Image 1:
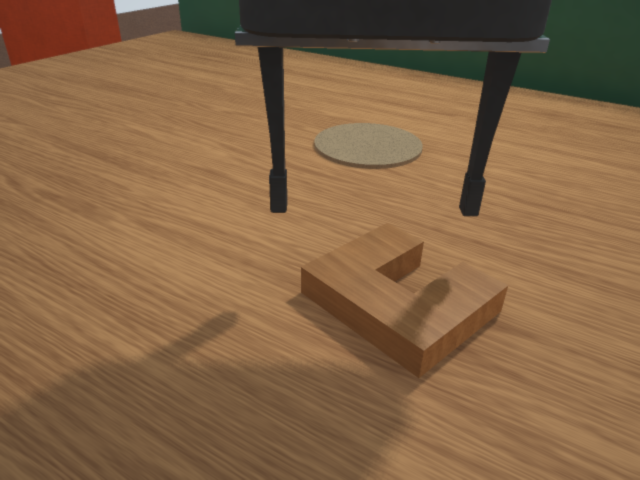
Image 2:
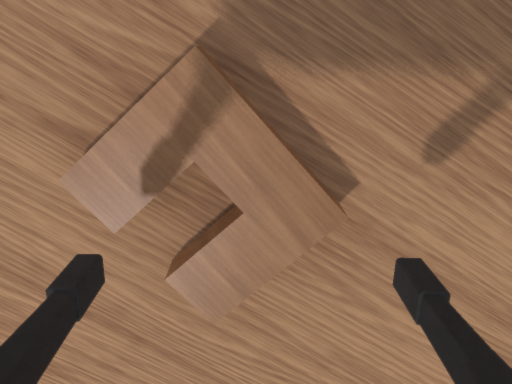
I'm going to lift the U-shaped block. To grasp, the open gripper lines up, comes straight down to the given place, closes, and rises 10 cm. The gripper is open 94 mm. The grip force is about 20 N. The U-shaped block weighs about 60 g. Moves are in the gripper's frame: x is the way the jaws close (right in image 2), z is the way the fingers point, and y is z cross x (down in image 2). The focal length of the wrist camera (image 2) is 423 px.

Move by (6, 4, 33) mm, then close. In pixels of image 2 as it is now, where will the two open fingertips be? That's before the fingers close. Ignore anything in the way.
(147, 236) and (381, 239)

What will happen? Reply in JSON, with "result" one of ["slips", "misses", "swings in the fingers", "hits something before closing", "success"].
{"result": "misses"}

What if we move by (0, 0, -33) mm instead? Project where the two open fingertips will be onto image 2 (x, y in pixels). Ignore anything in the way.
(60, 332) and (435, 336)

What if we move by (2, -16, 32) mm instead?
(133, 192) and (377, 195)

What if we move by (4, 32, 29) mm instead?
(145, 303) and (372, 306)

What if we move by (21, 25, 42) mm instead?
(190, 273) and (404, 275)
